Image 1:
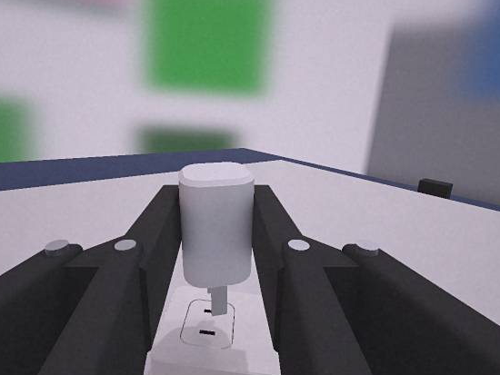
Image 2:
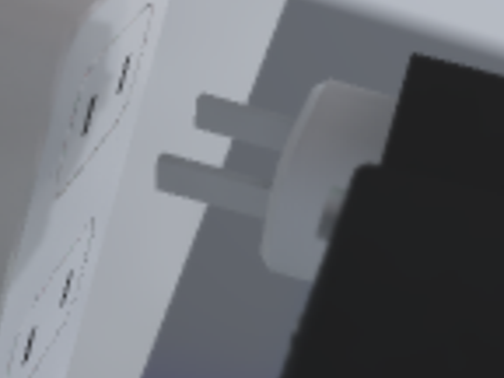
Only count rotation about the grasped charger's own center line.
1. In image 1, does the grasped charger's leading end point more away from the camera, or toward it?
Away
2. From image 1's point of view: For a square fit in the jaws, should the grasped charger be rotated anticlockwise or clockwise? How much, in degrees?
Clockwise, 10°
